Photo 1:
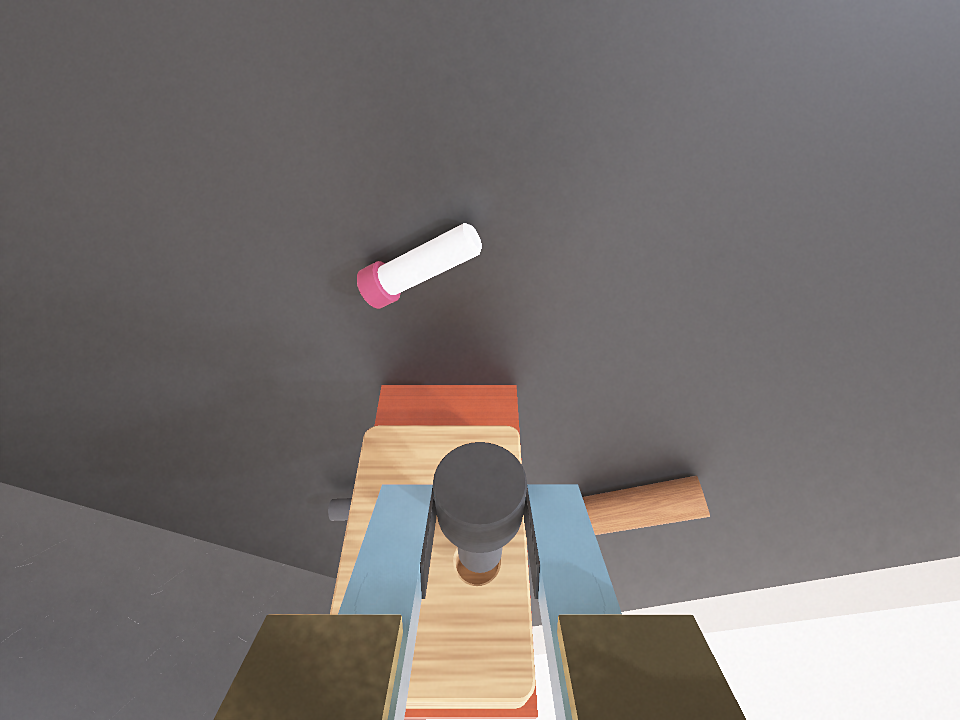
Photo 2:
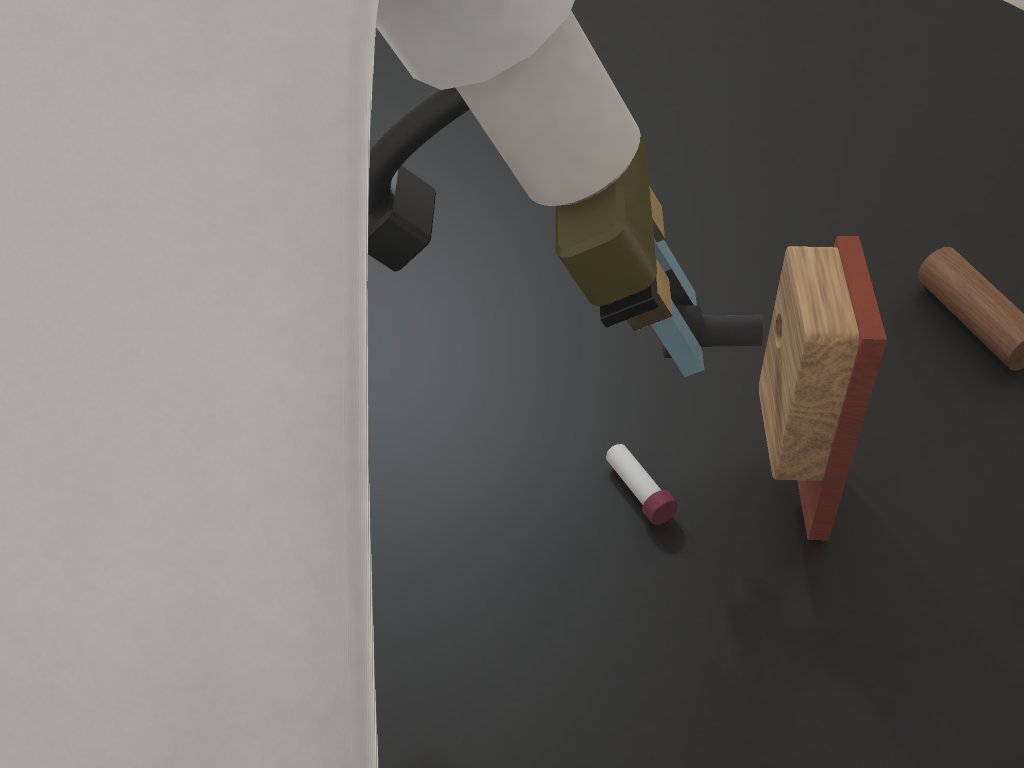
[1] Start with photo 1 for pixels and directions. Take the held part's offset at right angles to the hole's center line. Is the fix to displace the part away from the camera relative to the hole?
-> No
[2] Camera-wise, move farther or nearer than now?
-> Nearer
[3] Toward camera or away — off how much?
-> 0.8 mm away from the camera.
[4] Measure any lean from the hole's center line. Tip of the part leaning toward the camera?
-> Yes
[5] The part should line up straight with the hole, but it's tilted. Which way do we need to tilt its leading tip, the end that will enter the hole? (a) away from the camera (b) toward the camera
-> a
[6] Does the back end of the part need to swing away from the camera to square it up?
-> No
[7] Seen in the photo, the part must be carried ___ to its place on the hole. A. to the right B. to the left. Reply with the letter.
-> B
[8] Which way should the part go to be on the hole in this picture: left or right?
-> left
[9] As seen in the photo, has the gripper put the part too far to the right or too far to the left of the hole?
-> It has put it too far to the right.
